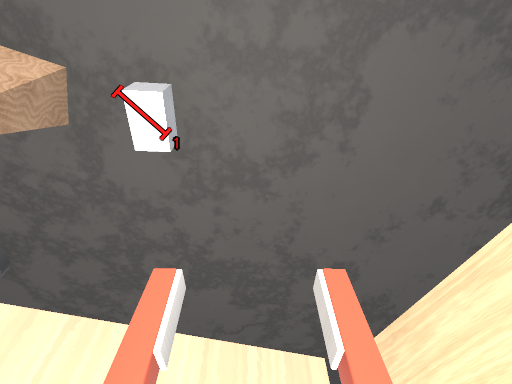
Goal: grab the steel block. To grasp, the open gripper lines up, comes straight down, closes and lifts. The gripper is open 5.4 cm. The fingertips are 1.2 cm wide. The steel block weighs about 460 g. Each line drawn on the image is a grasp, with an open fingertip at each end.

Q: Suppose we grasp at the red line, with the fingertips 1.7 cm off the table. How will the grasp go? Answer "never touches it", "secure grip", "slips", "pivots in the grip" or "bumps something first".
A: bumps something first
